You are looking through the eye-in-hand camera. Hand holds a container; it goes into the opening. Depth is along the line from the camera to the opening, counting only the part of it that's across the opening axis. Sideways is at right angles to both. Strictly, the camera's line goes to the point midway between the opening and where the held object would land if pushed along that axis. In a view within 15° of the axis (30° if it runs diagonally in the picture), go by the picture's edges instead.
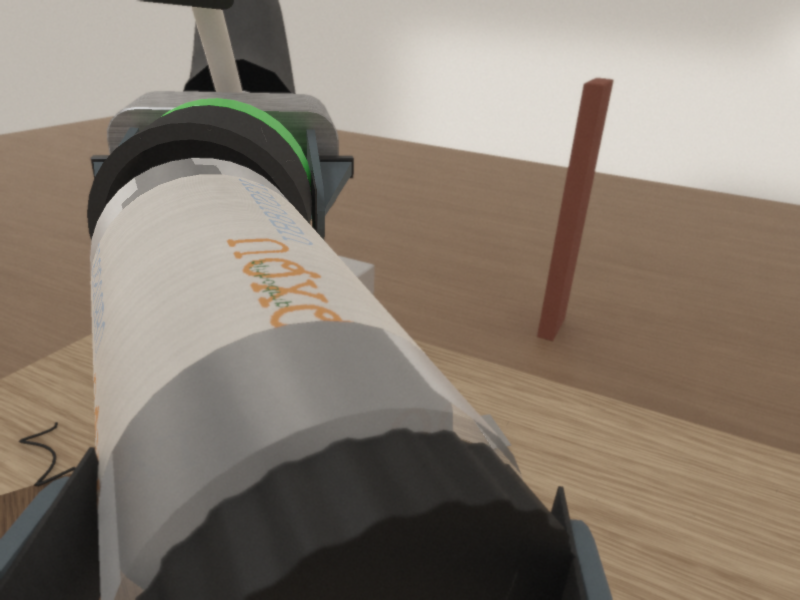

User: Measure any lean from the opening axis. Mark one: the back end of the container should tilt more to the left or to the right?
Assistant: left
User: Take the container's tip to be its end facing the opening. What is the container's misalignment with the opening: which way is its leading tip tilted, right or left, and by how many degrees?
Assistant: Left, 17 degrees
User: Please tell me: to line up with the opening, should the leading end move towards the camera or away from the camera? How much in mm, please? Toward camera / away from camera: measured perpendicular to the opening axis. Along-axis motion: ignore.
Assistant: 3.9 mm away
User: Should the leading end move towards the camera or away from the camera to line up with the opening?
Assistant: away
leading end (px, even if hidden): (203, 256)
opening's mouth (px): (201, 232)
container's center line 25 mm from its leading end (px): (218, 293)
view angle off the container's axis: 24 deg
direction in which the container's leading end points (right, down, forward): [-0.42, -0.44, 0.79]
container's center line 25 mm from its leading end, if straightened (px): (185, 293)
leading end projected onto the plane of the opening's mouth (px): (217, 228)
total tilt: 19 deg
